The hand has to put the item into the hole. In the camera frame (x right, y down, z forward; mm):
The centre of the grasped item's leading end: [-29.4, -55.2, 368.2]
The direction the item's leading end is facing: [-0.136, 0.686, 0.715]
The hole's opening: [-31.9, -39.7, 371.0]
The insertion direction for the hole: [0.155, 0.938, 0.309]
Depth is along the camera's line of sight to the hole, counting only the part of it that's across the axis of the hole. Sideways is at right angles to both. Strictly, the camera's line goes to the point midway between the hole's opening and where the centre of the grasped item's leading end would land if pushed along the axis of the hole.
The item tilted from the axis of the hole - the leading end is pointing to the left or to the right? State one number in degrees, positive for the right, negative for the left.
-13
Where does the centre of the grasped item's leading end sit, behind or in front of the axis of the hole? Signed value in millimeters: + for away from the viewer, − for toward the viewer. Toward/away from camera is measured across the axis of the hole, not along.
1.7
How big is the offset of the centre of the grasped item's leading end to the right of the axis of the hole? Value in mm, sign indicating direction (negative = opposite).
5.1
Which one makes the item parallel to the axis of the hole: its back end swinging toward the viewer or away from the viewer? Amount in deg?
Away, 30 degrees
